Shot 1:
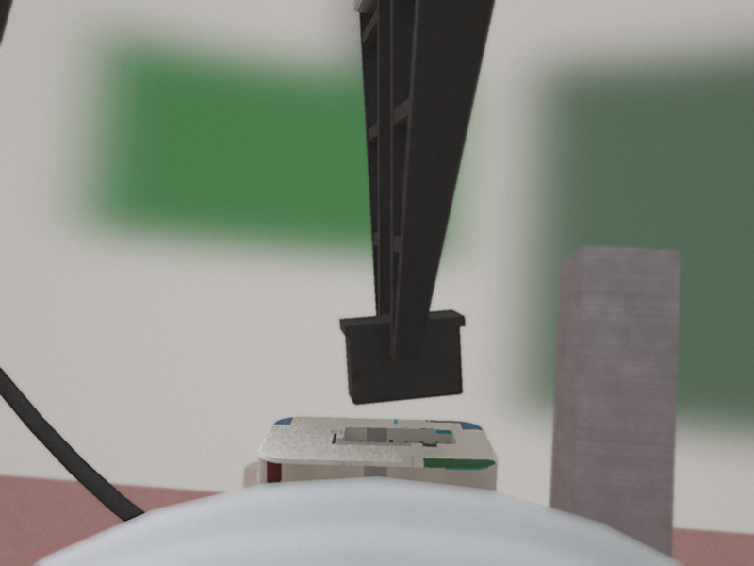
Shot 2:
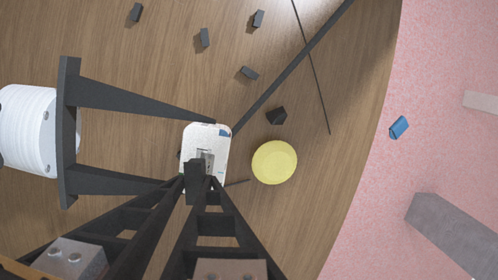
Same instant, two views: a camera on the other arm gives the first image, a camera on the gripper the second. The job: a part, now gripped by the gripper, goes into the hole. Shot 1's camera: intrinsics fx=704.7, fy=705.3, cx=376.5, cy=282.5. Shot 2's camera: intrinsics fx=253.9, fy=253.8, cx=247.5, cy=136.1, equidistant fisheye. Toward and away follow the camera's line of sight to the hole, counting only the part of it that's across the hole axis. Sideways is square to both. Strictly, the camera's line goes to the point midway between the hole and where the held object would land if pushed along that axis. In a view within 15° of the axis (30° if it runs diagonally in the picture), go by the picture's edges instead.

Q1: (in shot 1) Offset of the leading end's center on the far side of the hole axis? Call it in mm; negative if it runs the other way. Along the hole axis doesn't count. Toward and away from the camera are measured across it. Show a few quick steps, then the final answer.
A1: Shot 1: leading end at (405, 394), hole at (399, 435)
Shot 2: leading end at (198, 176), hole at (205, 170)
Let g be the gap along the axis, d the offset away from shot 1's camera, and s the offset to the right in shot 1
s ≈ 0.9 mm
In shot 1 it looks 7.7 mm out along the axis: 0.95 g + 0.3 d = 7.7
In shot 2 it looks -1.7 mm across the axis (right is positive): 0.96 d + 0.27 s = -1.7
Solving: g = 8.7 mm, d = -2.0 mm
=> -2.0

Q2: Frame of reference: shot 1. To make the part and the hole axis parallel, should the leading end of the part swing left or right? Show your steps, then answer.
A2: Leading end at (405, 394)
10 mm back along its center line: (402, 343)
If it were straight, that would be at (406, 342)
The difference has a component of 4.2 px left
At about 5.27 px/mm, that's 4.2 / 5.27 = 0.8 mm
Its tail end leans asin(0.8 / 10) = 5° that way, so its leading end points right
=> left

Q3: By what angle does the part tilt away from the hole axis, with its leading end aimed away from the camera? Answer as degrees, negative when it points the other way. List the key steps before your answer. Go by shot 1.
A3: If it were straight, the part would be seen about 75° from end-on
It's seen about 75° from end-on
Its tail end leans 75 - 75 = 0°
=> 0

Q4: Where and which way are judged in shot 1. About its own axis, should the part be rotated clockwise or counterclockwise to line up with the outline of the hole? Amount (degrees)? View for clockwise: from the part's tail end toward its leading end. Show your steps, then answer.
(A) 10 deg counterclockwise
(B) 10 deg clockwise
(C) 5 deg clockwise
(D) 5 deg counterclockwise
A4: Across its leading end, its midline runs from (350, 399) to (458, 389)
Matched to the hole, that would run from (350, 397) to (459, 391)
So it's rolled about 10° counterclockwise
=> B

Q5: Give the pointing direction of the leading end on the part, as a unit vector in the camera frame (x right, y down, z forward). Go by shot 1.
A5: [0.06, 0.99, 0.11]

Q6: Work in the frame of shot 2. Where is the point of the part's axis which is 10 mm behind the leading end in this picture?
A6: (195, 181)

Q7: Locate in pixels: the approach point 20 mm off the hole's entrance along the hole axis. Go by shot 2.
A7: (198, 183)

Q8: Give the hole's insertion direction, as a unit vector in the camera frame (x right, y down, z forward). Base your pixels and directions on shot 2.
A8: [0.00, -0.20, 0.98]

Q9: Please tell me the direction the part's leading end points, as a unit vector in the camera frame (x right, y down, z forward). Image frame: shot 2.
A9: [0.00, -0.12, 0.99]

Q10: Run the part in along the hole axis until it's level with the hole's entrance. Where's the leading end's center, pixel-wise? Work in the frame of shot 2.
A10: (201, 171)

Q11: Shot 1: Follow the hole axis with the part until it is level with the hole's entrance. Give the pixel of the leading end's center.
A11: (403, 438)
